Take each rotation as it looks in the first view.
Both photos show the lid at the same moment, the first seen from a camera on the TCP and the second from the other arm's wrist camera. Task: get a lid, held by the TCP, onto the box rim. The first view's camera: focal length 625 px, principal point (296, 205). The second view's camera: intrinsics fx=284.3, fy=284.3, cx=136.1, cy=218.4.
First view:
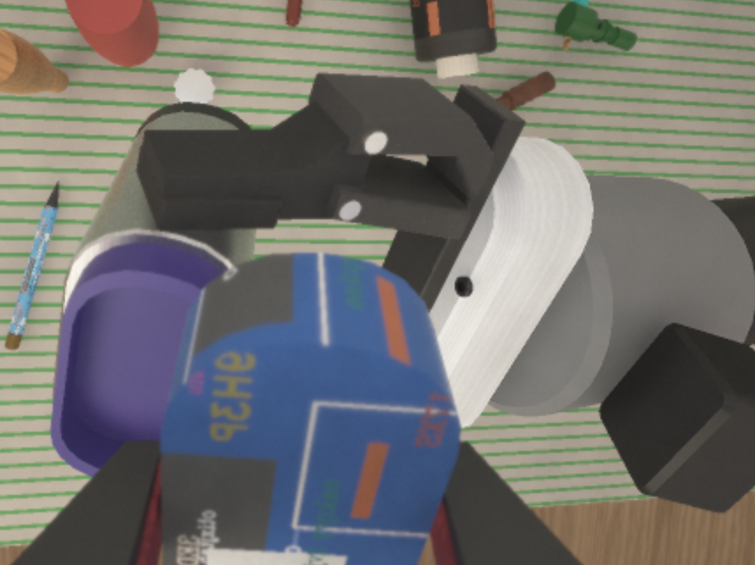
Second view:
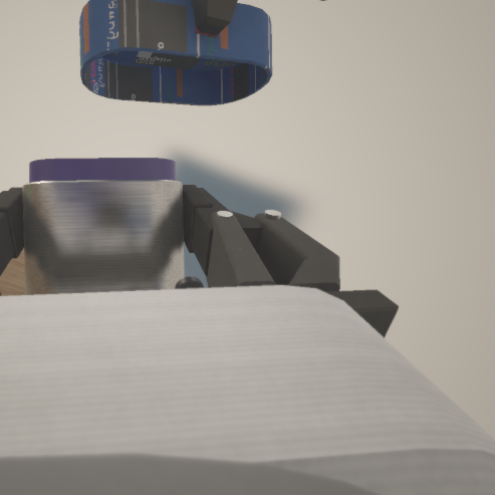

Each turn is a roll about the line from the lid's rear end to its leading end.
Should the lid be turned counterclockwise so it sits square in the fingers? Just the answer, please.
Yes
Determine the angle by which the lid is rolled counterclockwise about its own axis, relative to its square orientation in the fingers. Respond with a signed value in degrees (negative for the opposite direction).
-6
